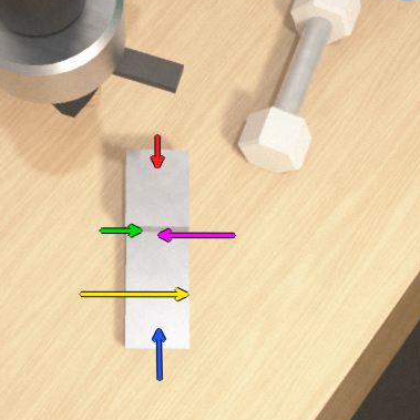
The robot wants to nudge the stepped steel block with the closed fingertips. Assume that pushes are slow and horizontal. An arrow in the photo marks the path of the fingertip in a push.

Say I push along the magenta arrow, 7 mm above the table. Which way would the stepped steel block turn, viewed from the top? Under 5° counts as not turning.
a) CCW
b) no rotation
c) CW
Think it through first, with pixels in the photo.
The push goes from (233, 235) to (160, 235).
In the photo, it goes mostly left.
The center of mass is at (157, 233).
The push's line passes through the center of mass.
Pushing left, through the center of mass, slides it with almost no turn.
Answer: b
